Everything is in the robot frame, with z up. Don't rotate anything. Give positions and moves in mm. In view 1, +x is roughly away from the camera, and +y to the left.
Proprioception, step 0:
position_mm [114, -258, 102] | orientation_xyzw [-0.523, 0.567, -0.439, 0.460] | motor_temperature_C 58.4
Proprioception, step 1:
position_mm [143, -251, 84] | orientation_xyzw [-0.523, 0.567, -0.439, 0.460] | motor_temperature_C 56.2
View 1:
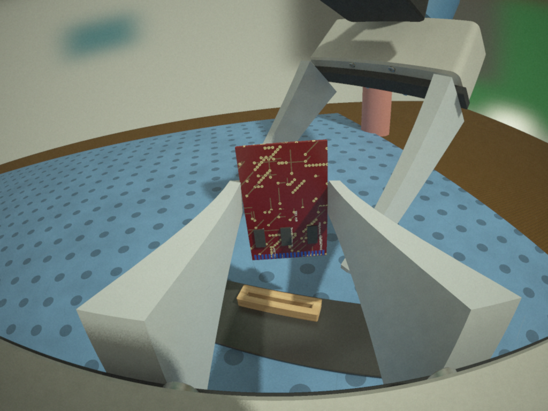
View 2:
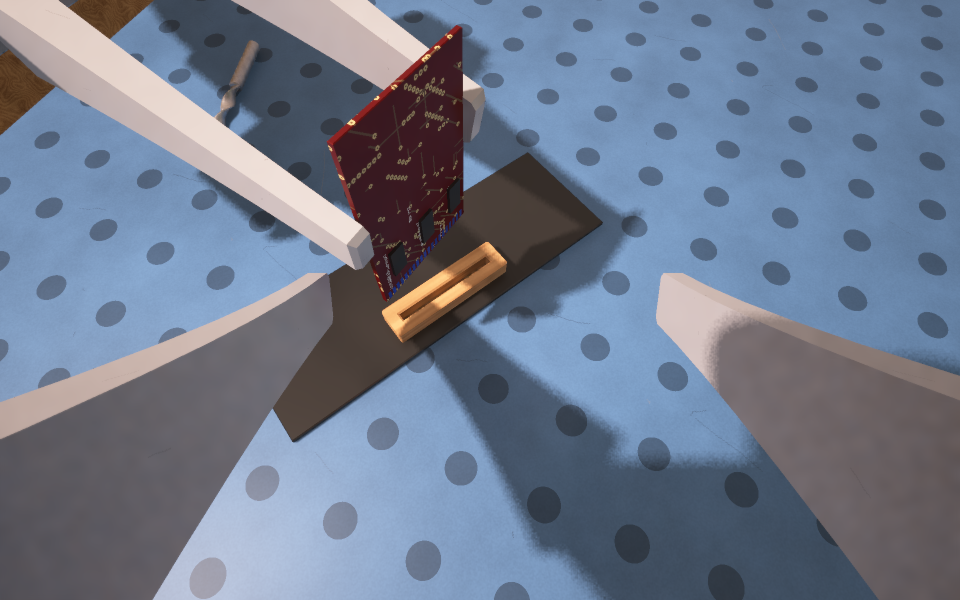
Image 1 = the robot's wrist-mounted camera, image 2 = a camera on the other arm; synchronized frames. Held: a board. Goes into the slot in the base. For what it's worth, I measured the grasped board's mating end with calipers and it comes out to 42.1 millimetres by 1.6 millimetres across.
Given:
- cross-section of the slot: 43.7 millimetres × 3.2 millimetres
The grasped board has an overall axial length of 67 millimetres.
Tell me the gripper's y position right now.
-251
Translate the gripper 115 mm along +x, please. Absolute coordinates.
[258, -251, 84]
